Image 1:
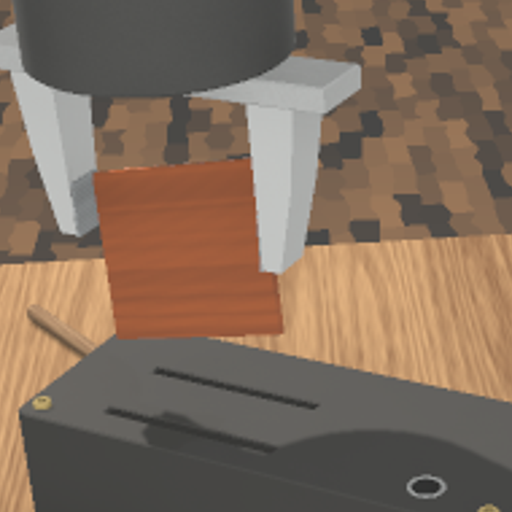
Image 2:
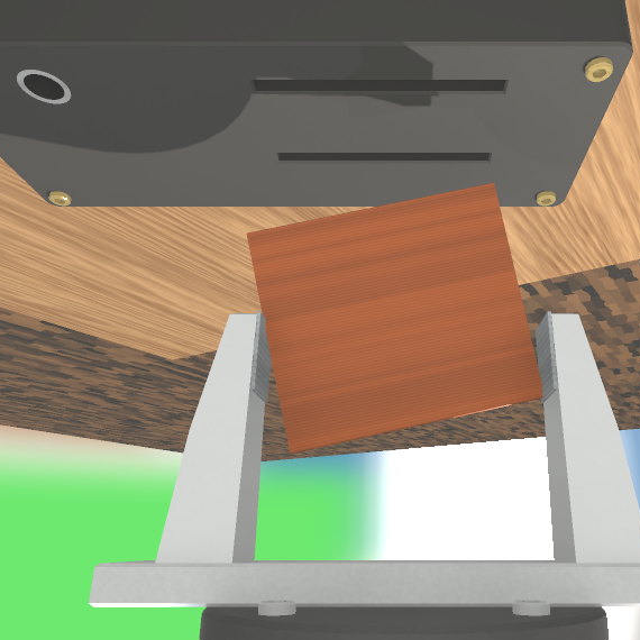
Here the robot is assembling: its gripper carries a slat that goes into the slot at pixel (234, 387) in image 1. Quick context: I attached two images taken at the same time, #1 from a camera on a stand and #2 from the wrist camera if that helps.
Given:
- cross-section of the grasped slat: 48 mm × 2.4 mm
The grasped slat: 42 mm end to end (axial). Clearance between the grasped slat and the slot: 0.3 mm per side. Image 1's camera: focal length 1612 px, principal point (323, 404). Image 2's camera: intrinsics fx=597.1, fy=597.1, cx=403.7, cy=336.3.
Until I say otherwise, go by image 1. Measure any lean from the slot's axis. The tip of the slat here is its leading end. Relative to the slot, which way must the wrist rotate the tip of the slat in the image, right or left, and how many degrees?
Left, 3 degrees
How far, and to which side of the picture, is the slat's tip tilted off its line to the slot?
3° to the right
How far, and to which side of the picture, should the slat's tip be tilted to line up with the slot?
3° to the left
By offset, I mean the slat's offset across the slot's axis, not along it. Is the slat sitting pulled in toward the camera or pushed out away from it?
Pulled in toward the camera, 14 mm.
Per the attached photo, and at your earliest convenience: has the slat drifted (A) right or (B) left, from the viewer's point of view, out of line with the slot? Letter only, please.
B
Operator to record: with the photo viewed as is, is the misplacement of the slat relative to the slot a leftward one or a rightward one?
Leftward
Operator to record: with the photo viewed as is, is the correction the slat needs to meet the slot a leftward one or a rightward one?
Rightward
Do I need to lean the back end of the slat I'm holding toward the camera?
Yes.
